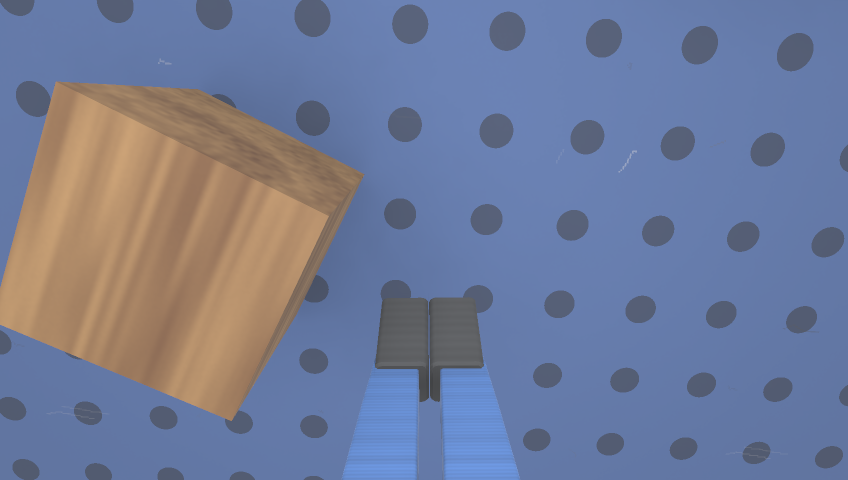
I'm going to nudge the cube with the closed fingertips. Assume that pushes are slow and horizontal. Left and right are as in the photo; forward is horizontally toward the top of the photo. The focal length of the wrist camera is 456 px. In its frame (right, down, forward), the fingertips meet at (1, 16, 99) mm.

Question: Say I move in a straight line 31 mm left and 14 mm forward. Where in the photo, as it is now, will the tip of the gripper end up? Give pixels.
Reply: (278, 256)

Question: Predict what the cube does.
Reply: It slides along with almost no turn.
